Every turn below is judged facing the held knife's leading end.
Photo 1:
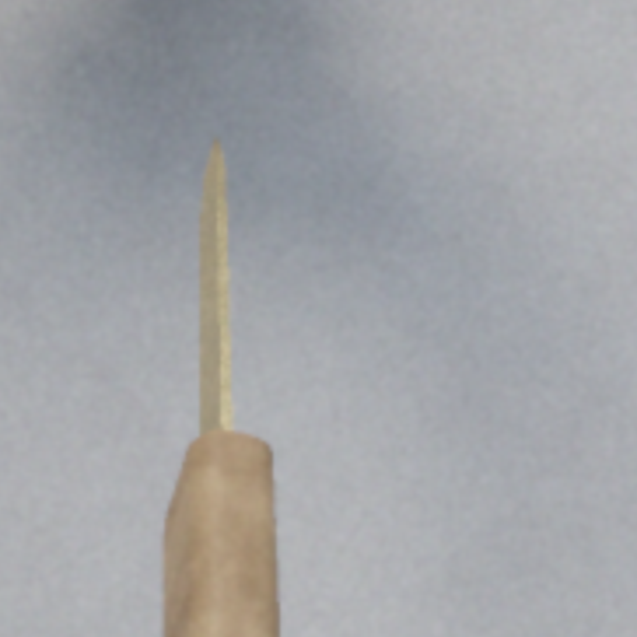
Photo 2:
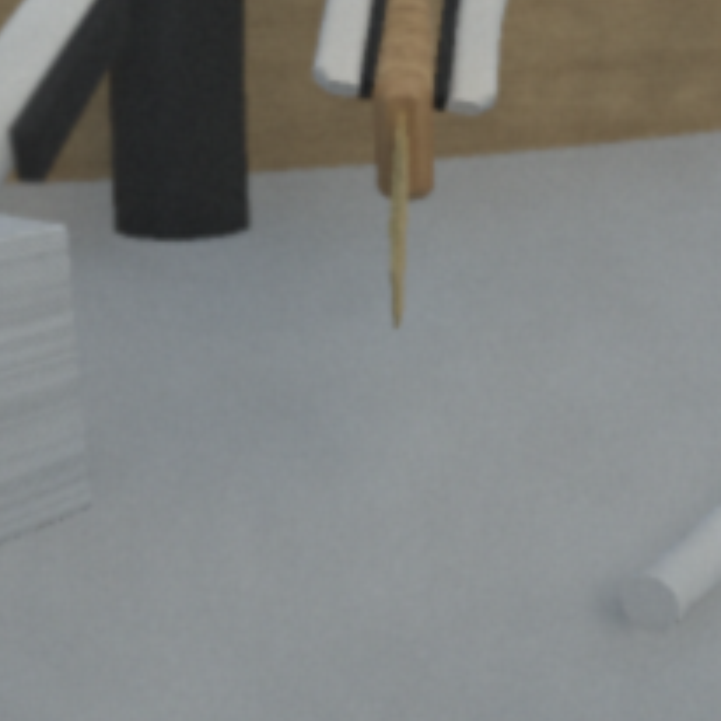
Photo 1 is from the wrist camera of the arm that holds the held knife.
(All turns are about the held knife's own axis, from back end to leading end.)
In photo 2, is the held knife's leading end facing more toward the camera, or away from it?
toward
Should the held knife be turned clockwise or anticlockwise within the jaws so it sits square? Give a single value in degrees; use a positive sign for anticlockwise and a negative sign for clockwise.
-10.9
